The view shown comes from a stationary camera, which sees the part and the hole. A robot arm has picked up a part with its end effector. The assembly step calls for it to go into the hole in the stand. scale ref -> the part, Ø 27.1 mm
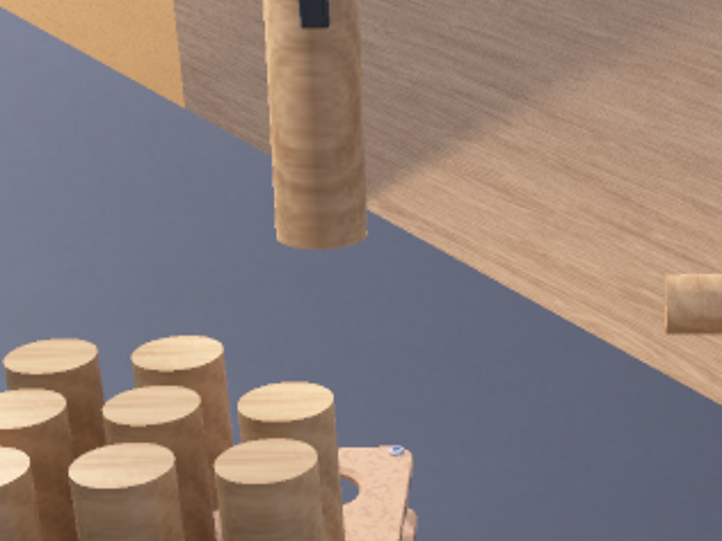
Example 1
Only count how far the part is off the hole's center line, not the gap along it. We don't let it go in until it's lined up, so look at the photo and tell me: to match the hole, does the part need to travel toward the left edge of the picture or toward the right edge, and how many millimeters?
Toward the left edge, 8.7 mm
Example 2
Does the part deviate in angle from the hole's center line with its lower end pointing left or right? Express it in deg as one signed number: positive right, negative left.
-2
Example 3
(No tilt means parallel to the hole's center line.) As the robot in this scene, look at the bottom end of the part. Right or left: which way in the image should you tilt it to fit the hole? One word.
right
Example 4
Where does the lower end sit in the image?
[322, 235]
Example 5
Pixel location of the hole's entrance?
[315, 487]
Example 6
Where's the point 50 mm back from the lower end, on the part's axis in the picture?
[314, 73]
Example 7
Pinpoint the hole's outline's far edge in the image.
[313, 468]
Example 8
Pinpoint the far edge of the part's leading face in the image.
[320, 221]
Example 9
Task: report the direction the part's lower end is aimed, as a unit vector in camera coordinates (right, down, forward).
[-0.04, 0.93, 0.37]
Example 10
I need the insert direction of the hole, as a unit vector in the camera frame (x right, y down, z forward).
[-0.01, 0.92, 0.39]
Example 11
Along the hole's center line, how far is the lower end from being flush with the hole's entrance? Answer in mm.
83.0 mm
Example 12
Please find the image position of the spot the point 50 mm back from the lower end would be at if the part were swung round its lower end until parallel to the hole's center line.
[308, 74]
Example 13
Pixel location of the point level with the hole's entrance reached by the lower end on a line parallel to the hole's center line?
[342, 477]
